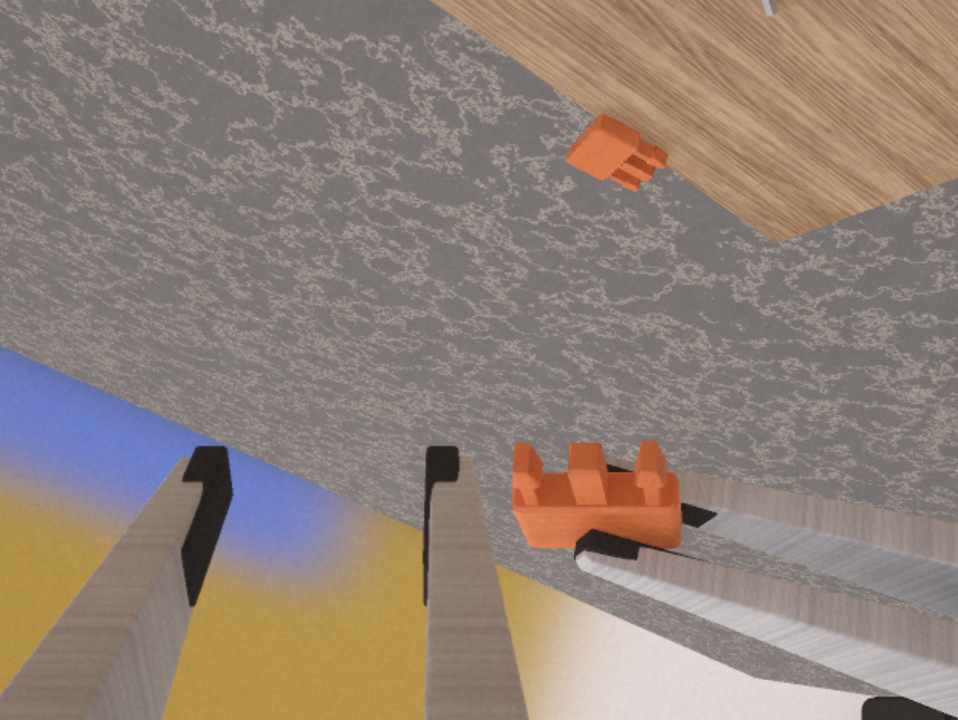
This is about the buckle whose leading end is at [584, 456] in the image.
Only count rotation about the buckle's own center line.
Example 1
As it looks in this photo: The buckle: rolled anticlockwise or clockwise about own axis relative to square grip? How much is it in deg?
Anticlockwise, 5°
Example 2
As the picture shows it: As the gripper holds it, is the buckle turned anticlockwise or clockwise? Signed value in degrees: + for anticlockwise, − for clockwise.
5
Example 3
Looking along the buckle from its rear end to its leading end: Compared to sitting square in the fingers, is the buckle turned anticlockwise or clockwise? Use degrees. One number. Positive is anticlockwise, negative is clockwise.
-5
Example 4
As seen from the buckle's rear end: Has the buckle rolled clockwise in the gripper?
Yes
